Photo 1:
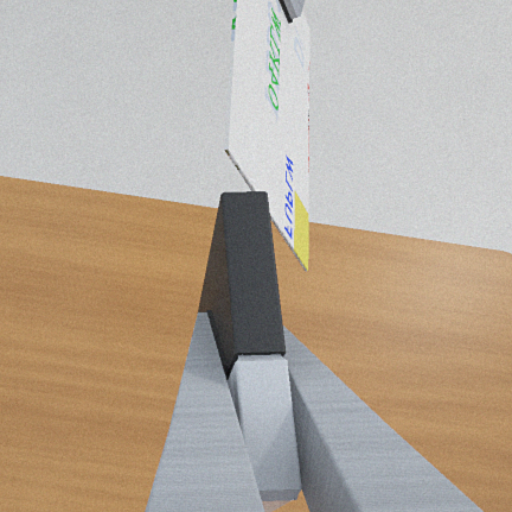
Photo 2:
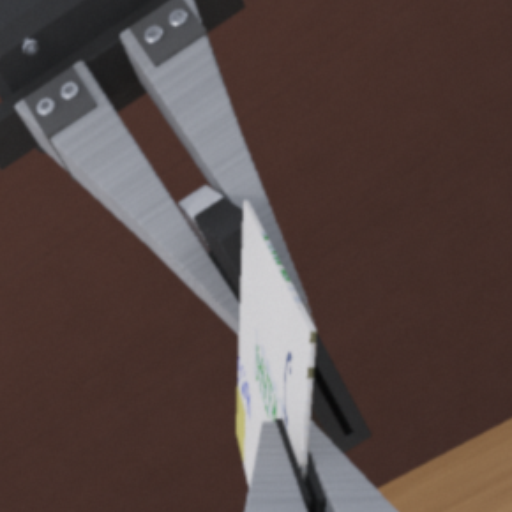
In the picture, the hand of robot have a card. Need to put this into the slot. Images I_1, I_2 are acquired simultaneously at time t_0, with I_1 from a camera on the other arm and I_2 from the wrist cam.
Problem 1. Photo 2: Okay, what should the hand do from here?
Swing the card's back end 6° to the right and 4° toward the top of the picture, pivoting on its tip. Roll it 31° anticlockwise, as seen from its back end. Move the card 15.2 mm to the right and 6.8 mm toward the bottom of the picture. Then push it straight in.
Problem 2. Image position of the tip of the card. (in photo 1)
[272, 219]
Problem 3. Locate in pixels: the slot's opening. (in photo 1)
[225, 263]
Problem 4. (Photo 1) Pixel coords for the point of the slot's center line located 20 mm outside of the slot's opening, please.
[220, 196]
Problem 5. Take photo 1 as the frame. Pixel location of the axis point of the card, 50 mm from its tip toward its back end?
[277, 55]
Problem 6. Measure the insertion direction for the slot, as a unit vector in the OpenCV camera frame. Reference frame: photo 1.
[0.04, 0.94, -0.34]
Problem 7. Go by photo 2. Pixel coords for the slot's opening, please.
[300, 344]
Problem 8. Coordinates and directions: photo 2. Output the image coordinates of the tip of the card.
[241, 322]
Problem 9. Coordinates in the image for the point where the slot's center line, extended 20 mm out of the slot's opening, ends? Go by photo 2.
[324, 369]
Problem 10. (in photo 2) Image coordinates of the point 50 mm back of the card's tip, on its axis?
[269, 410]
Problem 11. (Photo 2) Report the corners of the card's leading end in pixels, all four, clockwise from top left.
[243, 206], [247, 206], [240, 425], [236, 425]
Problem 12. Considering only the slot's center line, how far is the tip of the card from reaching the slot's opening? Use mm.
4.0 mm
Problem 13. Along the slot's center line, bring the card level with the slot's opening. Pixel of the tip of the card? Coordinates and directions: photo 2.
[238, 318]
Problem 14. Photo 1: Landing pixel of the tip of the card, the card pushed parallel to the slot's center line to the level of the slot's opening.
[274, 234]
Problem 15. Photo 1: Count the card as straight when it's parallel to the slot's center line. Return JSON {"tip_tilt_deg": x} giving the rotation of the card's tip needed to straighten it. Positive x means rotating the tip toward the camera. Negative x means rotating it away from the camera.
{"tip_tilt_deg": -2}
